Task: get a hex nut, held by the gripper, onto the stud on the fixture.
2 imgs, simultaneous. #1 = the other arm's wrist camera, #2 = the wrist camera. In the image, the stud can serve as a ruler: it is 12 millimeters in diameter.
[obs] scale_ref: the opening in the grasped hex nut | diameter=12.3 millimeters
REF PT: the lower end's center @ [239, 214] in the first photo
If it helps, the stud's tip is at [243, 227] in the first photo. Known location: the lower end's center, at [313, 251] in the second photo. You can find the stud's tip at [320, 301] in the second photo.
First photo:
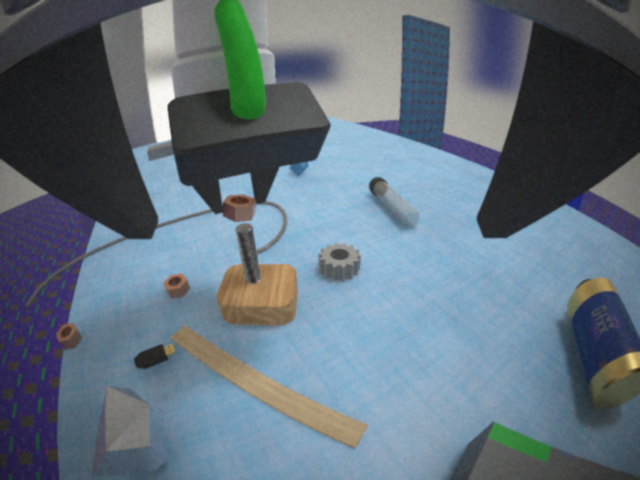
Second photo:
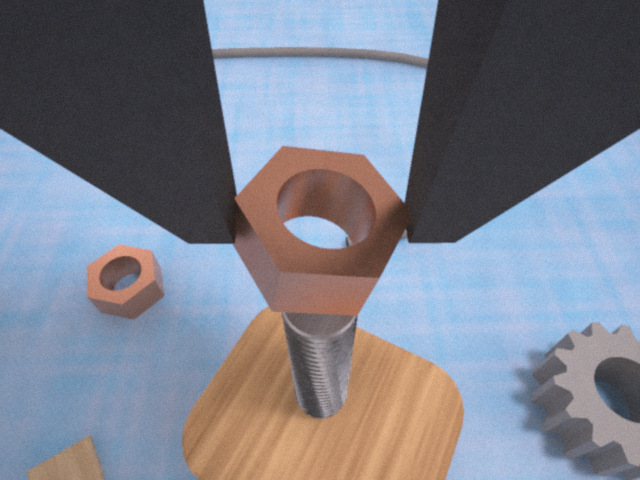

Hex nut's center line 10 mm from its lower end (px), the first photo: [239, 200]
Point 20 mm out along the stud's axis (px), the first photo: [239, 199]
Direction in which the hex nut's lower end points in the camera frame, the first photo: [-0.16, 0.87, 0.48]
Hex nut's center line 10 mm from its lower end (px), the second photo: [326, 207]
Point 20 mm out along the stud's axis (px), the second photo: [319, 216]
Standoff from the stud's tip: 7.4 mm
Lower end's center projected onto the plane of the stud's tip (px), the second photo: [313, 278]
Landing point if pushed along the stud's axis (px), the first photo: [240, 224]

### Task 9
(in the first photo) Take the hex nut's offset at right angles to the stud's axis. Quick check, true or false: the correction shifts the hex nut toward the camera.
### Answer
True

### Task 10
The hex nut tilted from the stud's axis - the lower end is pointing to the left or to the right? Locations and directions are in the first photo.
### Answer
Left

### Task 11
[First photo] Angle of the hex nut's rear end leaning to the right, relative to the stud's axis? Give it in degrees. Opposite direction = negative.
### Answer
11
